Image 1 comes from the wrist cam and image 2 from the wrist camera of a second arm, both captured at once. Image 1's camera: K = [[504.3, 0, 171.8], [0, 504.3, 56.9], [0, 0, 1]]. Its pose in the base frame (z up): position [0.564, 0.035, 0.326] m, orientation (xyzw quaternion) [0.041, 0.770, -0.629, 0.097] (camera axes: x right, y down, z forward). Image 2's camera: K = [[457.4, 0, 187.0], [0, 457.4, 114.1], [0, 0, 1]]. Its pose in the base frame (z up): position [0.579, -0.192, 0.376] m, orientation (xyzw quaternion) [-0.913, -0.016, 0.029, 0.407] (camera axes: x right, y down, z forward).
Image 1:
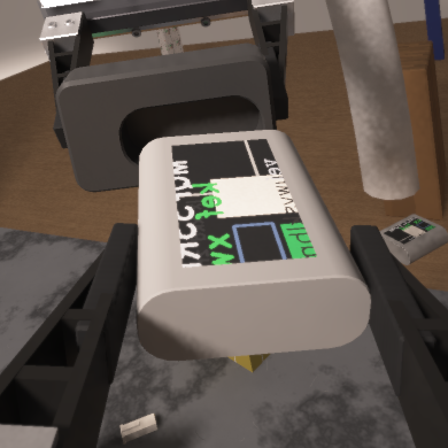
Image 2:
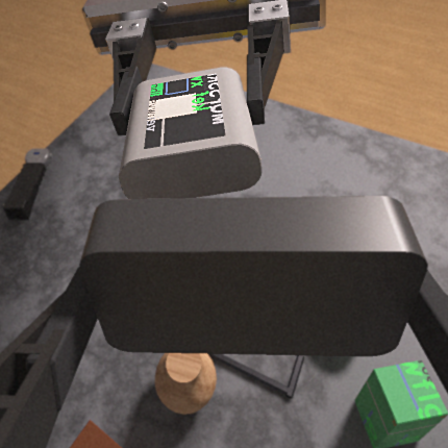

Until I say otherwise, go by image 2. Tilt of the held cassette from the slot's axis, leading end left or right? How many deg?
right, 3.9 deg
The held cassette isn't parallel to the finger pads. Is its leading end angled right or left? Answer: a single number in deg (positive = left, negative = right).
-7.9
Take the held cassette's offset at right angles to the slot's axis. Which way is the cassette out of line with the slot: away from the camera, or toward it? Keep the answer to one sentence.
It is out of line toward the camera.
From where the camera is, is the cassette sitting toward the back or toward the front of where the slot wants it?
front
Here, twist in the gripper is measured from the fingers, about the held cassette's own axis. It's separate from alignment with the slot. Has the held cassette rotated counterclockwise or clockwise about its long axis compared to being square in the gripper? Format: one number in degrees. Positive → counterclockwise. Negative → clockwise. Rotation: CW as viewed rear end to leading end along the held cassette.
-0.6
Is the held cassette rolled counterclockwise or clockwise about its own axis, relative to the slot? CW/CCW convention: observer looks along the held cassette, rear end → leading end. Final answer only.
clockwise
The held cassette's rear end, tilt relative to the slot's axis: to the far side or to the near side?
far side
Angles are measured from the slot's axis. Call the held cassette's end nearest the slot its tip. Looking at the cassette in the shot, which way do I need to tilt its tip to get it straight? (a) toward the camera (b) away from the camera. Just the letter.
b
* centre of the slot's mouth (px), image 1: [191, 134]
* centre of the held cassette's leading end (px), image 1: [217, 161]
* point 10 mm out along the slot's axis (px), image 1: [191, 147]
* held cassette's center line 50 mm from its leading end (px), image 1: [251, 305]
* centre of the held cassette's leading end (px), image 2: [190, 176]
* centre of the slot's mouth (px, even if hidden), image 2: [215, 258]
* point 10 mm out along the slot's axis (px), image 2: [216, 228]
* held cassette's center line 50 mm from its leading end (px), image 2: [188, 97]
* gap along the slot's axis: 0.0273 m
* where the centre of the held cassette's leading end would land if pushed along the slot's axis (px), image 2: [184, 250]
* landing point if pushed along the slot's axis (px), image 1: [213, 121]
